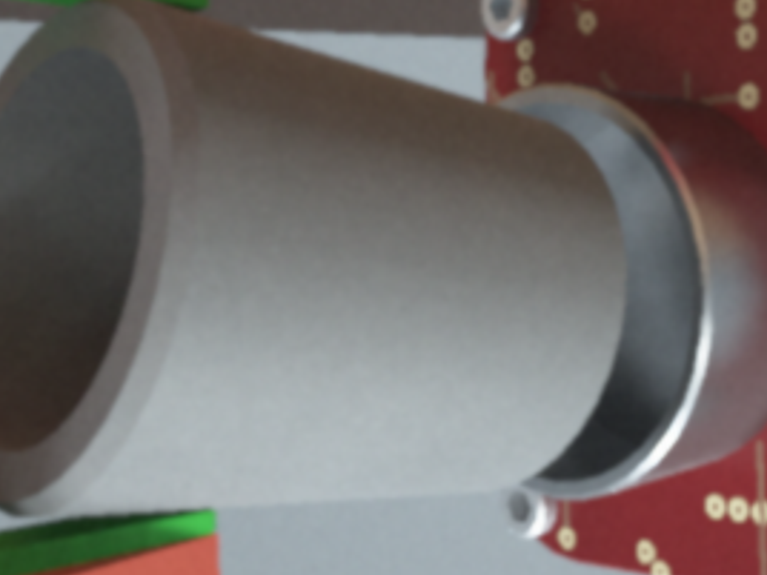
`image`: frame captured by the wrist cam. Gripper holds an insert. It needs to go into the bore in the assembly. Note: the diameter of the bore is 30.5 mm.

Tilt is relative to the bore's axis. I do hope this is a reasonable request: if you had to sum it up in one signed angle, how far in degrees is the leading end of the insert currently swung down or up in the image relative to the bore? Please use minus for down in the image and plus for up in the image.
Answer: -10.0°
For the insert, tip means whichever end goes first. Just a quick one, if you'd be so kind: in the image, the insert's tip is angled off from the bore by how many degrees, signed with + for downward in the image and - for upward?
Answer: +10.0°
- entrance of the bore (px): (546, 292)
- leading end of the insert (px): (487, 299)
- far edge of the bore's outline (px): (425, 303)
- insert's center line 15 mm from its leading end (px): (294, 275)
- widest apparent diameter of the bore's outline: 380 px
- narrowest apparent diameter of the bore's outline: 265 px
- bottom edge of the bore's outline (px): (562, 481)
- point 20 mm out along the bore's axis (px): (306, 314)
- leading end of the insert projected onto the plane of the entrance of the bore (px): (550, 293)
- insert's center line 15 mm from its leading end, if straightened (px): (293, 316)
